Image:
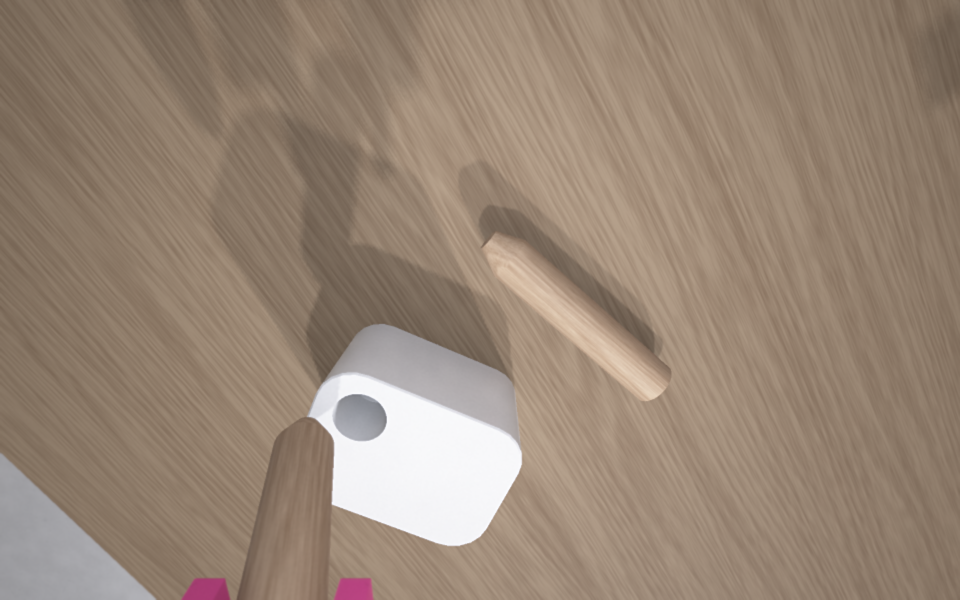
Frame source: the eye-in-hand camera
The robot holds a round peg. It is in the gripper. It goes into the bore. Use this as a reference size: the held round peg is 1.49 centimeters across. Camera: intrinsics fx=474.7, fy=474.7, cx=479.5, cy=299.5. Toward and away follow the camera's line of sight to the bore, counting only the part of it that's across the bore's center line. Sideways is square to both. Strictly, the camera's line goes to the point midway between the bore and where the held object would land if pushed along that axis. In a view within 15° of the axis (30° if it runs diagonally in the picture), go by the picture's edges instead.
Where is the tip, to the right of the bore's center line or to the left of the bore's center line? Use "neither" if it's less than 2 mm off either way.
left

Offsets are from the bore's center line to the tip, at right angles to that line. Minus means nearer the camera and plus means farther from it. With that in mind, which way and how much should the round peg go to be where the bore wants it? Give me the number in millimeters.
-7 mm
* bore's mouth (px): [359, 418]
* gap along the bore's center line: 5 mm
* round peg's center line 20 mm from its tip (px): [300, 476]
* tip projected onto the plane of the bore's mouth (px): [313, 418]
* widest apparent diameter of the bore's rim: 55 px
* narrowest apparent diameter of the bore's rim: 47 px
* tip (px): [307, 428]

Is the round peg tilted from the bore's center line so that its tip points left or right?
left

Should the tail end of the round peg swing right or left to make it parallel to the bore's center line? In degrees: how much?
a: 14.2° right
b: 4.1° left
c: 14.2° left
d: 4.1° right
c
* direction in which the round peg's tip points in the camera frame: [-0.25, -0.32, 0.91]
